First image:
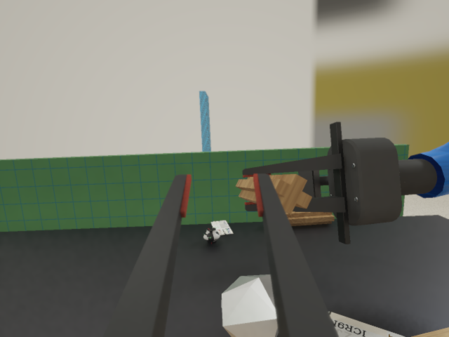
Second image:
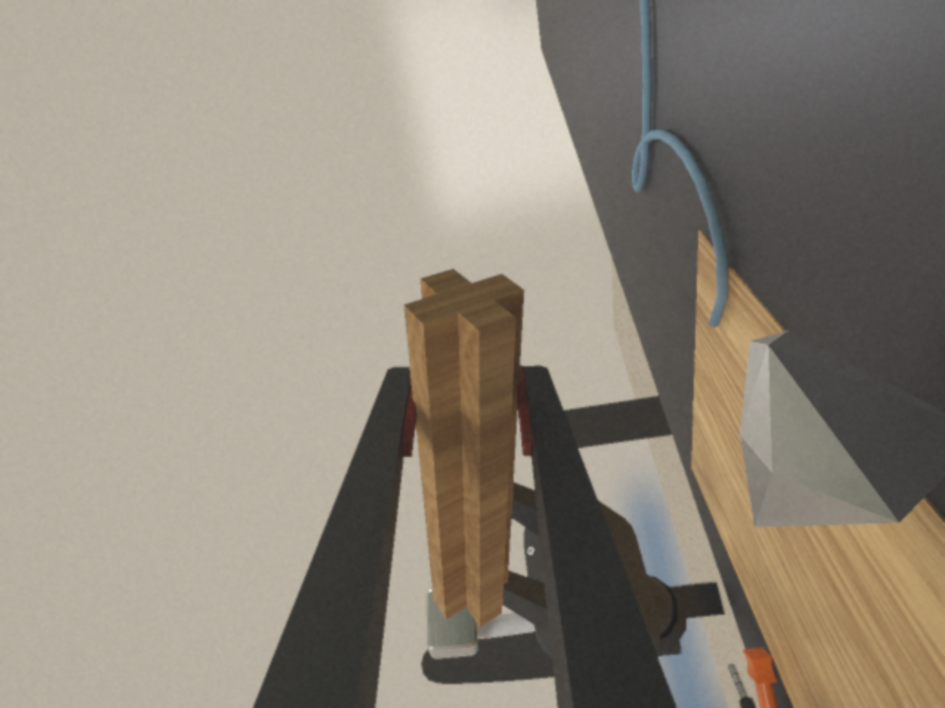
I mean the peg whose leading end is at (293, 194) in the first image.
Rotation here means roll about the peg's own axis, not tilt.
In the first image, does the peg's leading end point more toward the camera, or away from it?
toward

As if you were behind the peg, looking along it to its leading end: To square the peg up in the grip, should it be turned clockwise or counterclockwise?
clockwise
